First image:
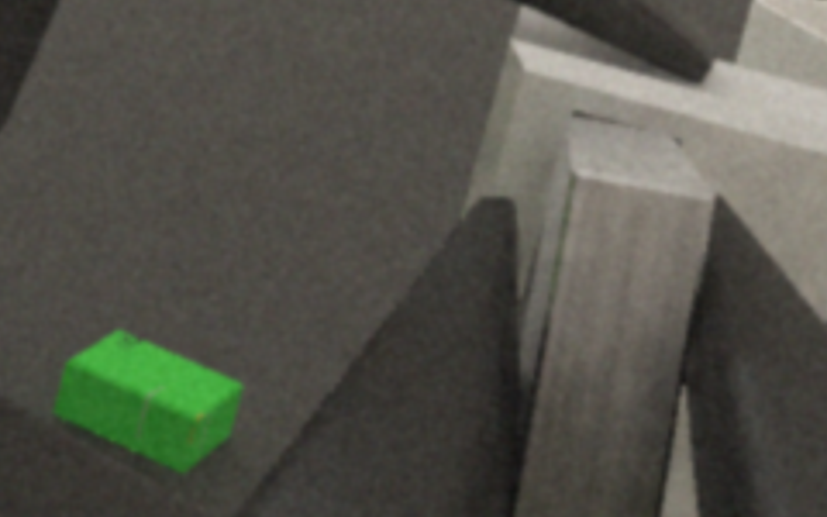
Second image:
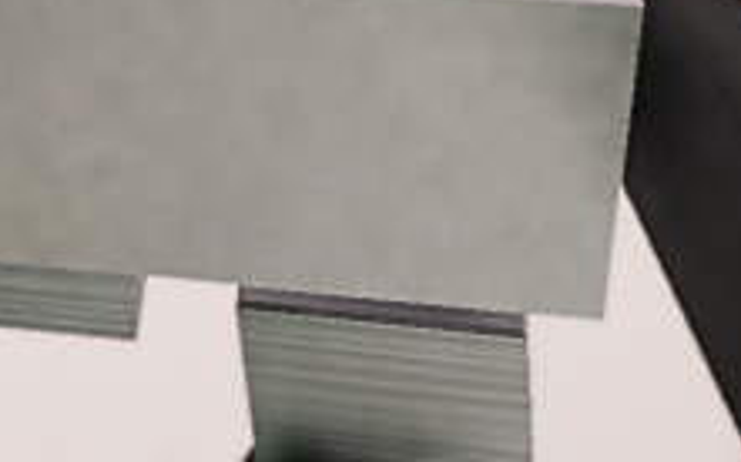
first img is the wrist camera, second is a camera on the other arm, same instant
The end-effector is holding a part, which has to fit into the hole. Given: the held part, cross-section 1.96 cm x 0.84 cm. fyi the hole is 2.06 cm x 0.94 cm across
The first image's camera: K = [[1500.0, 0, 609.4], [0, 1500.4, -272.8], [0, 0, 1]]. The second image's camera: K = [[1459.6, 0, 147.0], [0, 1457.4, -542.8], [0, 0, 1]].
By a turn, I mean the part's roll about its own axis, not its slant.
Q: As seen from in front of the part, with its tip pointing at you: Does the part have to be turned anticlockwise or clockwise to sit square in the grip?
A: Clockwise
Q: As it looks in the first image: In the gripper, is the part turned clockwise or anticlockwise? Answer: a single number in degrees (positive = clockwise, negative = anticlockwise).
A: 11
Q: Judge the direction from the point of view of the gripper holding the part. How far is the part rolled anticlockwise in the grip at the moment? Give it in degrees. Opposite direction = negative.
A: -11
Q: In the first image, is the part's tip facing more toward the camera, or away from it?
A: Away
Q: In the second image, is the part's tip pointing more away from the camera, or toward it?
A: Toward
